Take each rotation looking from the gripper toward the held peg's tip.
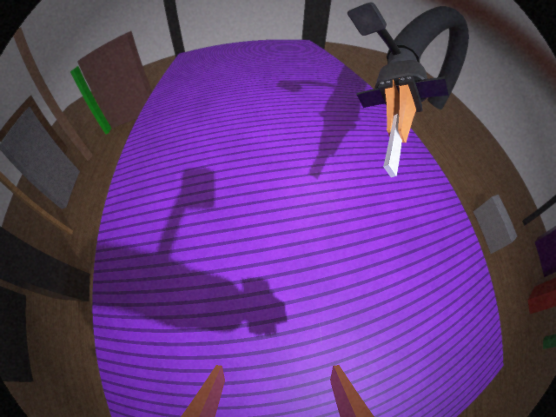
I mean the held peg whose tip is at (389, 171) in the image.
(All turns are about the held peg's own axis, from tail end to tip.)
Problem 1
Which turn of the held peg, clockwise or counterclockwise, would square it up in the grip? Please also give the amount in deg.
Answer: Counterclockwise, 17°
